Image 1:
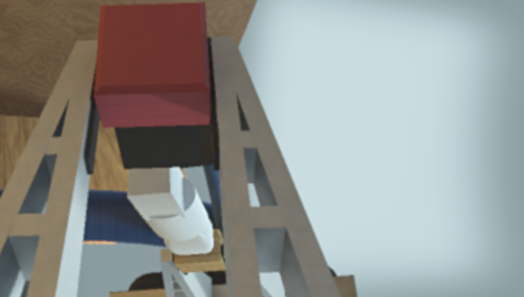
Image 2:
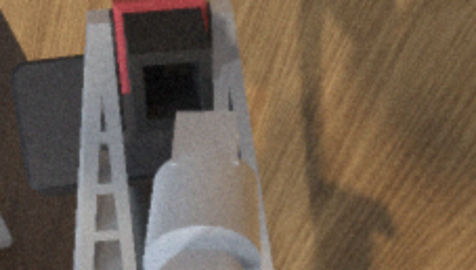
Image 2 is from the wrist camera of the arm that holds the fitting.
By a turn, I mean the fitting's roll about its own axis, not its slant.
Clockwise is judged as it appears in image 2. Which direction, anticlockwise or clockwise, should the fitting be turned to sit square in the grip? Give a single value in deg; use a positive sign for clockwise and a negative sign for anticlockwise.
0.0
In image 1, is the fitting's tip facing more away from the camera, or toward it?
toward
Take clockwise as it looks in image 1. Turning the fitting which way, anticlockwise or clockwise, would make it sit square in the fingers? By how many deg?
0.0°
